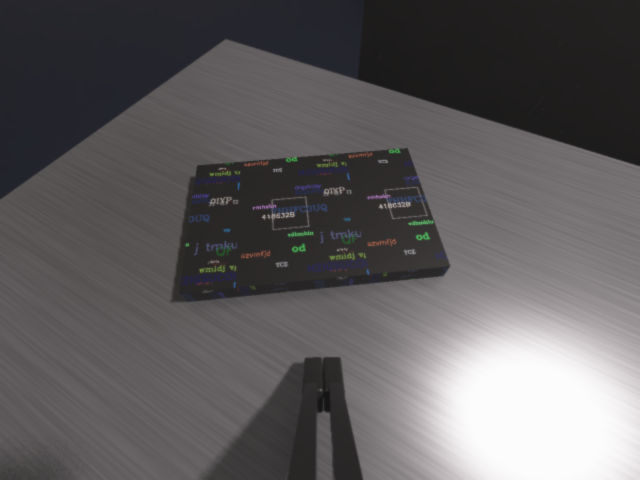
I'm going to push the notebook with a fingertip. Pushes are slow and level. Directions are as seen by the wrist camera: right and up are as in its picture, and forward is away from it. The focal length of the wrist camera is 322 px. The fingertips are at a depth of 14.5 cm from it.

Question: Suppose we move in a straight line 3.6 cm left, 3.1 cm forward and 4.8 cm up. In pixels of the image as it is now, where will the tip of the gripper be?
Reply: (256, 257)

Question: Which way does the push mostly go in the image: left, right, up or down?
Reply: up

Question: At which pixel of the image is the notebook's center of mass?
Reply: (310, 216)

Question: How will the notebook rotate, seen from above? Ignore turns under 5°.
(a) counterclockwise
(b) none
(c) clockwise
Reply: c

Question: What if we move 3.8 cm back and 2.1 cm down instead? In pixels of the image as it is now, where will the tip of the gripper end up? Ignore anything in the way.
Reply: (323, 474)

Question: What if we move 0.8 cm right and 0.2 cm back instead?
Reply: (340, 368)

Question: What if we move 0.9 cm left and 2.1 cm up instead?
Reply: (303, 319)
